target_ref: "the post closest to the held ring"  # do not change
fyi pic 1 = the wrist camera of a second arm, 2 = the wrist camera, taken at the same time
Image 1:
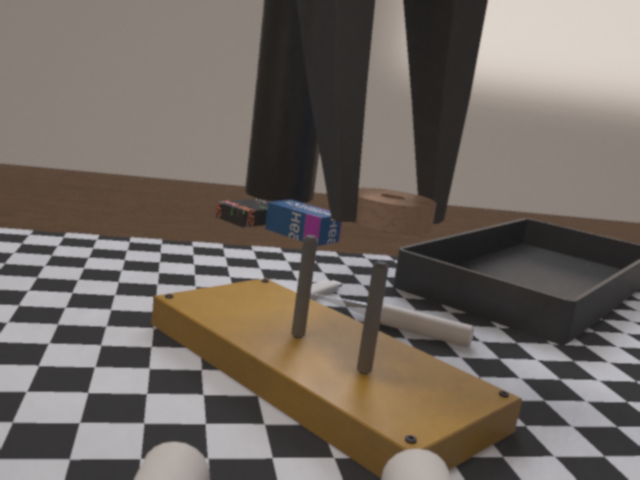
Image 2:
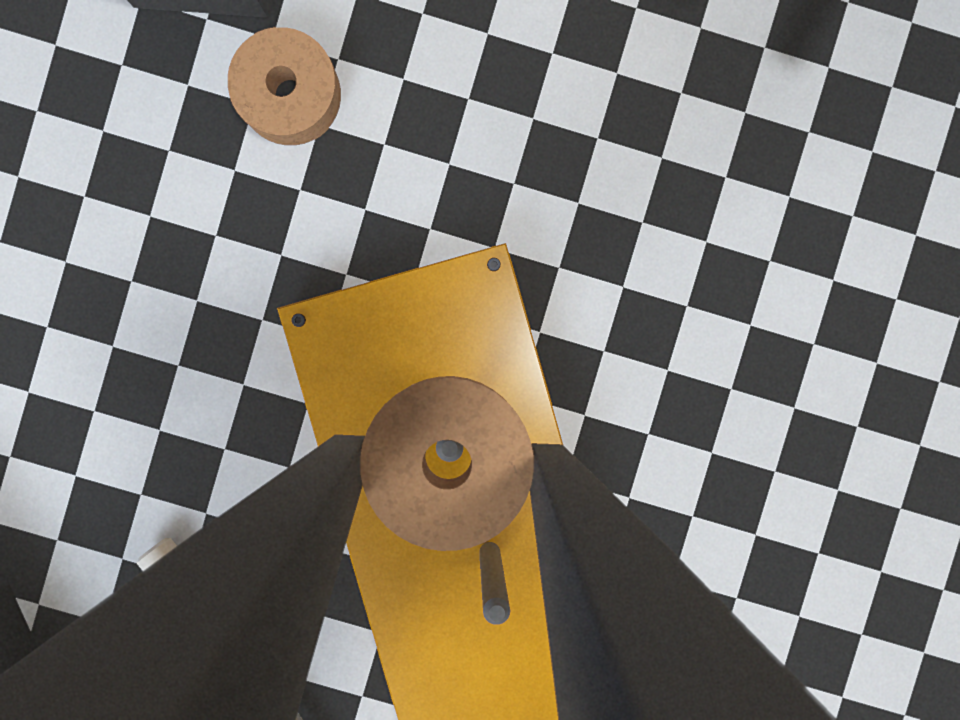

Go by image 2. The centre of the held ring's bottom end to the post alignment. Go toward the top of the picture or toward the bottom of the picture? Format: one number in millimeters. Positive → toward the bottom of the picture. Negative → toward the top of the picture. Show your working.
Leading end at [448, 455], post at [449, 448]
Gap along the axis ≈ 16.2 mm
Pushed straight on, it lands at [450, 444]
Its miss has a component of 4.4 px toward the top of the picture
Scale that way ≈ 4.28 px/mm
Offset = 4.4 / 4.28 = 1.0 mm
So: 1.0
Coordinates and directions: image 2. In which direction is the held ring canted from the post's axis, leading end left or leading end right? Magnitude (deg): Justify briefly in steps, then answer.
Leading end at [448, 455]
10 mm back along its center line: [447, 464]
If it were straight, that would be at [447, 464]
The difference has a component of 0.0 px left
At about 5.21 px/mm, that's 0.0 / 5.21 = 0.0 mm
Its tail end leans asin(0.0 / 10) = 0° that way
So: 0°
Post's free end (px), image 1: [381, 262]
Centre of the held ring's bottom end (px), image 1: [388, 223]
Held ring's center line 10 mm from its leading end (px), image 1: [392, 198]
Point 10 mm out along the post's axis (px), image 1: [385, 238]
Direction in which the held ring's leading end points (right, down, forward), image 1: [-0.13, 0.96, 0.23]
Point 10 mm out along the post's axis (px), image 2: [448, 455]
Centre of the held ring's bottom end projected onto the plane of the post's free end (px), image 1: [382, 263]
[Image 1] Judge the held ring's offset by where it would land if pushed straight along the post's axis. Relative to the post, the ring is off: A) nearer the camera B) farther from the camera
A
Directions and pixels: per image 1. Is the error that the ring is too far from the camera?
No
